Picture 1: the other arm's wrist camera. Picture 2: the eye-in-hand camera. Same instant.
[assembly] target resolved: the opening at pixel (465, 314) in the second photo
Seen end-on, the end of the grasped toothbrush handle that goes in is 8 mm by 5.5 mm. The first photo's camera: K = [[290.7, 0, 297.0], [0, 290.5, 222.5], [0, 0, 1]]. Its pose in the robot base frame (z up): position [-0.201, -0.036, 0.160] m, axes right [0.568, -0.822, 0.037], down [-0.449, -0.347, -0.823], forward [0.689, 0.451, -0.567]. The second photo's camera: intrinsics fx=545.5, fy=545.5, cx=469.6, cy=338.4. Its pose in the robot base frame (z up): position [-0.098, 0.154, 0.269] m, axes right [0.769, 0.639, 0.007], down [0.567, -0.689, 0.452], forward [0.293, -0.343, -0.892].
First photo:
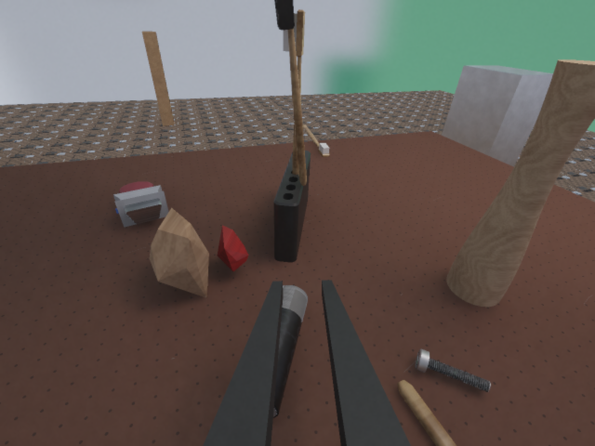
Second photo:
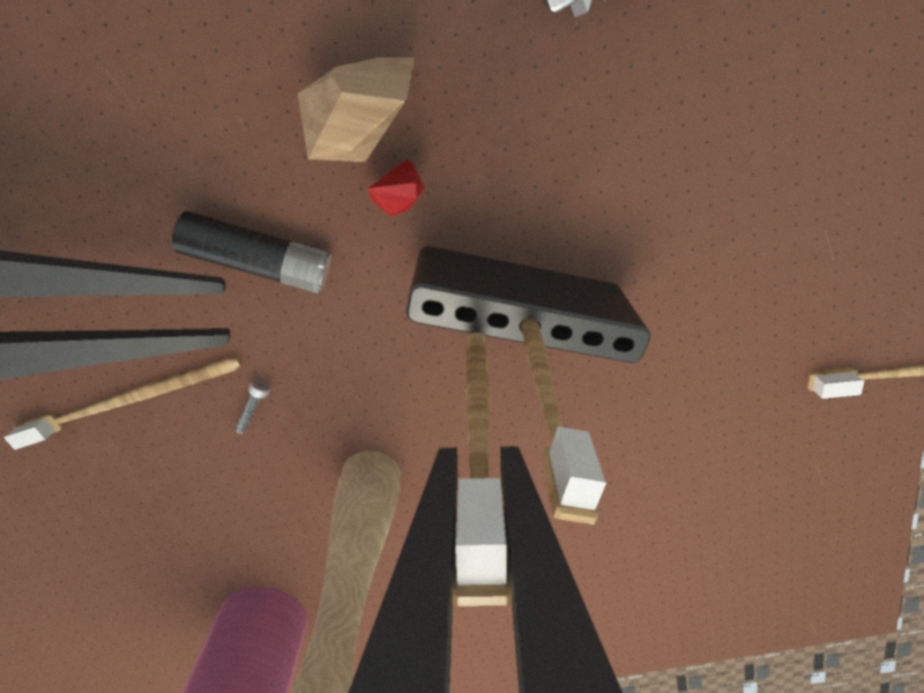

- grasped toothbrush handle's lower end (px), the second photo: [476, 336]
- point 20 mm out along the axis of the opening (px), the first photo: [291, 163]
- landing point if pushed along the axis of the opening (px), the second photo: [476, 335]
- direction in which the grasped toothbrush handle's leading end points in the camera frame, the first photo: [0.09, 0.81, 0.58]
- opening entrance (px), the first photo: [290, 187]

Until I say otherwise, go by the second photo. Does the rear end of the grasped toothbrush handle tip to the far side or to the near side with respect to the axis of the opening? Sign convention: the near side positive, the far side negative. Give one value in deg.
7.1

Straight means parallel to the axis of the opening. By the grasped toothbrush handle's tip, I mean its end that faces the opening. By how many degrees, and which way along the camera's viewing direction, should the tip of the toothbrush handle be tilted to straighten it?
7.1° toward the camera

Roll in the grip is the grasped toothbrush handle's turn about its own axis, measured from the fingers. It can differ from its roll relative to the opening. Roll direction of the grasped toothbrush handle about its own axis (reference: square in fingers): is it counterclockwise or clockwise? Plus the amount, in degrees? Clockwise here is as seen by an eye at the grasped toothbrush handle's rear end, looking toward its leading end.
0.0°

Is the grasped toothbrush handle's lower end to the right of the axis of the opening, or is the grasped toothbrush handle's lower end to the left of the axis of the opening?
right

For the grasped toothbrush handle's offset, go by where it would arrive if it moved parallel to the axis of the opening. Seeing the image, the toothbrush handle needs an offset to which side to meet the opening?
The left
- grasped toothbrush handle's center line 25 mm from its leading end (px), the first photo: [301, 154]

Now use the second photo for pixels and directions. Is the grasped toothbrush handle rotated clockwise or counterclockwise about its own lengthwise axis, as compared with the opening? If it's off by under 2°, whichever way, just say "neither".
counterclockwise

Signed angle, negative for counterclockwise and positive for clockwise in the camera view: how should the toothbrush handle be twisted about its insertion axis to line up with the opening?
13.4°

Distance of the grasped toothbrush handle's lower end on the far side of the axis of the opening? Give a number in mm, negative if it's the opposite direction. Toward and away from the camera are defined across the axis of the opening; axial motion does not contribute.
10.4
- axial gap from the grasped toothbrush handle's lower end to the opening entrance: 0.4 mm
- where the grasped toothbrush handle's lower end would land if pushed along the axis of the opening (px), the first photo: [303, 184]
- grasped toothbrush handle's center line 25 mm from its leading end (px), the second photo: [476, 357]
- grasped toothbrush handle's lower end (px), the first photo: [303, 184]

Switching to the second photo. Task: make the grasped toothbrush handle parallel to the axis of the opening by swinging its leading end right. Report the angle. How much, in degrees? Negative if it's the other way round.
-0.4
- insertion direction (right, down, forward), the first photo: [-0.04, 0.82, 0.57]

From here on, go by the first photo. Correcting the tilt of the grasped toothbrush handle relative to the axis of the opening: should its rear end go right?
yes

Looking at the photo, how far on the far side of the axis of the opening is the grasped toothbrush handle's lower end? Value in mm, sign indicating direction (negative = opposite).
5.6
